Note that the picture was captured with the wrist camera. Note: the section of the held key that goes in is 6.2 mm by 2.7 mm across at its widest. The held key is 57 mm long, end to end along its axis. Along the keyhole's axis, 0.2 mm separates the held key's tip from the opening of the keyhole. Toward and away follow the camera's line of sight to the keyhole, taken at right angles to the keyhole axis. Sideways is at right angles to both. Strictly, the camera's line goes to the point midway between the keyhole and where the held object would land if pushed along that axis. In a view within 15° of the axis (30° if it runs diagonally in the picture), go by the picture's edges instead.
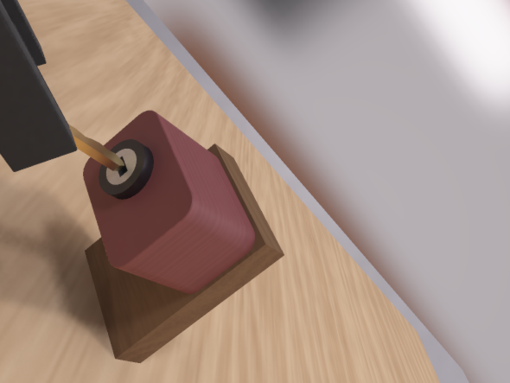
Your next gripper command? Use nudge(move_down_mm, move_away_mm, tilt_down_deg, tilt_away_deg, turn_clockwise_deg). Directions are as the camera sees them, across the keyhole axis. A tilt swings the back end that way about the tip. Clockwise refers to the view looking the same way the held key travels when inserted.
nudge(0.0, 0.0, 3, 1, 2)
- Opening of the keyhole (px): (121, 166)
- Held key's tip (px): (120, 166)
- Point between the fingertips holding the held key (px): (28, 102)
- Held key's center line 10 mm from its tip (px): (96, 150)
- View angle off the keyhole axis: 54 degrees
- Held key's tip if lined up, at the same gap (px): (120, 166)
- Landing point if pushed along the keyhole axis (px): (121, 166)
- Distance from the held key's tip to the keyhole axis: 0.0 mm
